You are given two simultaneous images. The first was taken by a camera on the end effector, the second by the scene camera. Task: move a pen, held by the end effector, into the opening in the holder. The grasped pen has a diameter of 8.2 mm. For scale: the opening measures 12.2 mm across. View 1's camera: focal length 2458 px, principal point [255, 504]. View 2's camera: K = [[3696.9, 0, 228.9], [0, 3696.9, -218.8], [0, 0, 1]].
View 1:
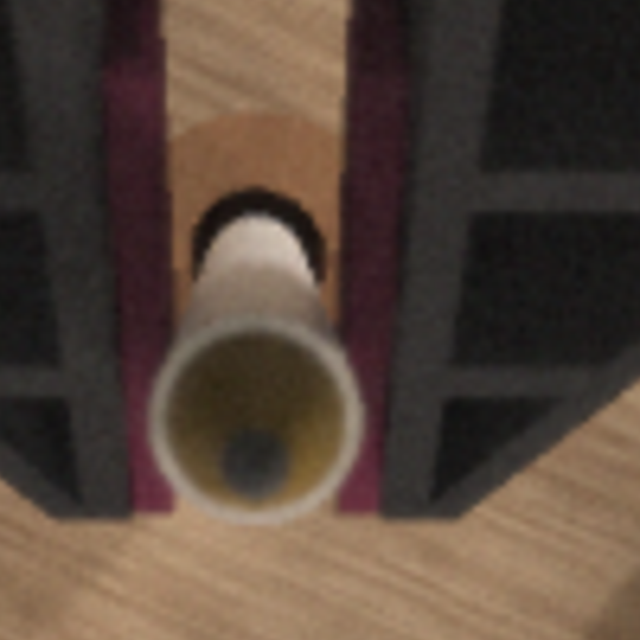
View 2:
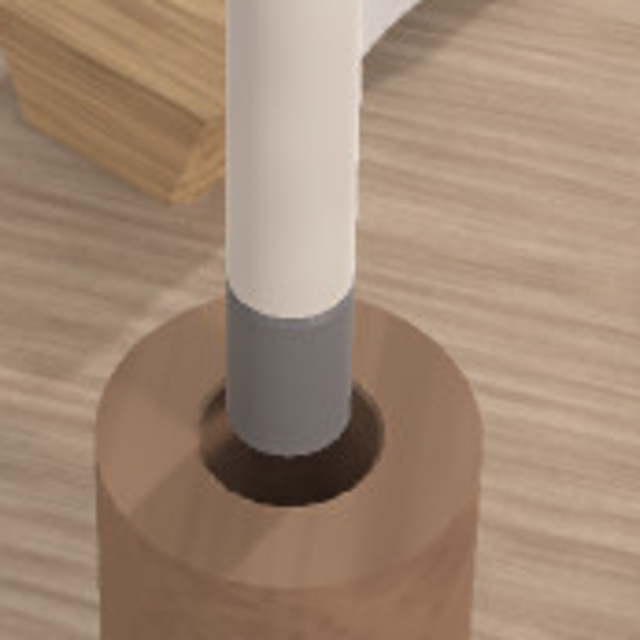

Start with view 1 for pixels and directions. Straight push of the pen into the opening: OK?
Yes. It's lined up and straight, so slide it straight in.
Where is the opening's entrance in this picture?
[256, 258]
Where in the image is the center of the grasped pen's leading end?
[255, 260]
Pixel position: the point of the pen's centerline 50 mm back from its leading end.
[255, 296]
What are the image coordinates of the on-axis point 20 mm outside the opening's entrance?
[256, 271]
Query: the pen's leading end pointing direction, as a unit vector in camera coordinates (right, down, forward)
[0.00, -0.15, 0.99]
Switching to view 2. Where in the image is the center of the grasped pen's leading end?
[288, 418]
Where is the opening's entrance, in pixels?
[288, 432]
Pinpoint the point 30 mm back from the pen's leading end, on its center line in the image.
[293, 90]
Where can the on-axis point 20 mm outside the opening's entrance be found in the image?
[292, 220]
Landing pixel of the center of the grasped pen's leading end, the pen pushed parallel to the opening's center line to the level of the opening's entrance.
[287, 433]
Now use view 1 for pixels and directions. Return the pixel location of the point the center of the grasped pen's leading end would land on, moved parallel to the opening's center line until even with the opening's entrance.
[255, 259]
